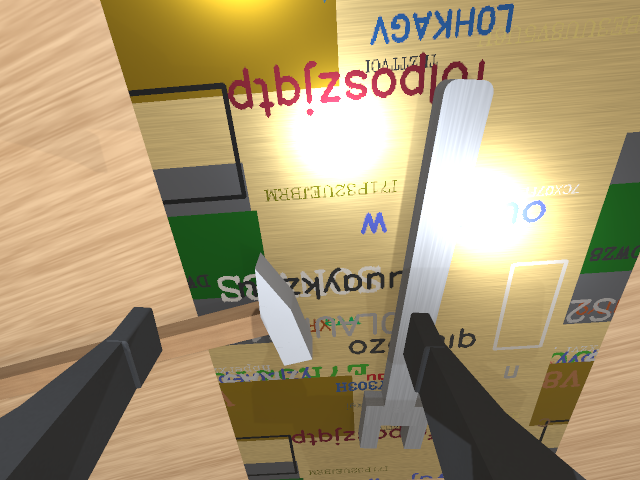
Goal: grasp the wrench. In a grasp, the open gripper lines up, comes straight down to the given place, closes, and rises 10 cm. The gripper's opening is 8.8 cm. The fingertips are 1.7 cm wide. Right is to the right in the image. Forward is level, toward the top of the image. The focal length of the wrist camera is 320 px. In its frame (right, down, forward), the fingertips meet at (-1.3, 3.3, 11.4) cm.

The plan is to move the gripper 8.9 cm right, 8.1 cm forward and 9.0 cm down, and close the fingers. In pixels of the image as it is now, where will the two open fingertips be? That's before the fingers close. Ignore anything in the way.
(383, 76) and (558, 82)

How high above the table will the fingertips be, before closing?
1.0 cm

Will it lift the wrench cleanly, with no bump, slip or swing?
No.
